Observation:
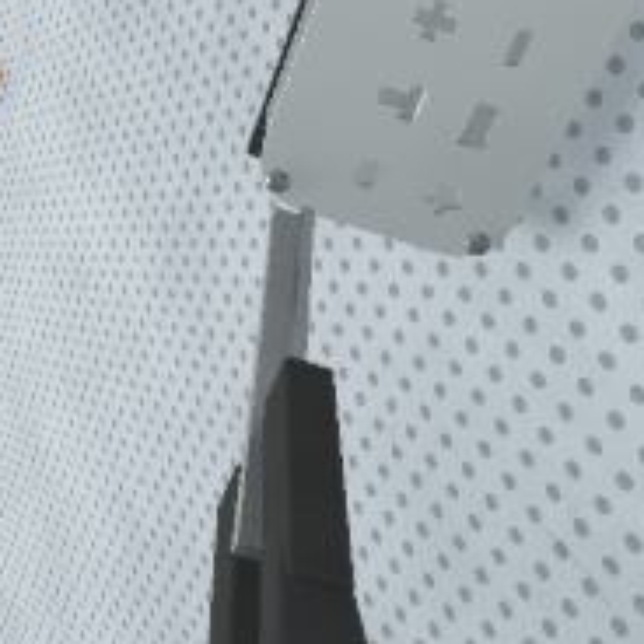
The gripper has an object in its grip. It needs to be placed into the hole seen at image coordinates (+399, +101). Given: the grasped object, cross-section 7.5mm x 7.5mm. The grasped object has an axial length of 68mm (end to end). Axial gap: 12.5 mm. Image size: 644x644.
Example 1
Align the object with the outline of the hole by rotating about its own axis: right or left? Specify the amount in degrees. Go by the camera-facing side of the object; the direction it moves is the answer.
Left, 2°
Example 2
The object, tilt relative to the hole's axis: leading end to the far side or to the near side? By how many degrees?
Near side, 7°
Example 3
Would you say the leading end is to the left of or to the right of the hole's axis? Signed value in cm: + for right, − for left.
-2.2
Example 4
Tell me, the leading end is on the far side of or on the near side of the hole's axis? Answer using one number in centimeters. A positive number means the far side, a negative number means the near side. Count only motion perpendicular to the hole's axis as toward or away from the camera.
1.9
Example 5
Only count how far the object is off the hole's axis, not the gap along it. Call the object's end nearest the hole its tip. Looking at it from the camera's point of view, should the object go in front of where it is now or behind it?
front
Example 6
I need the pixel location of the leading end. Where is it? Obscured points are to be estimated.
(290, 216)
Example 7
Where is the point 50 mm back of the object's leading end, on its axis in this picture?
(271, 436)
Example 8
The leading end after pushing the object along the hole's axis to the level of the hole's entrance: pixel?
(293, 183)
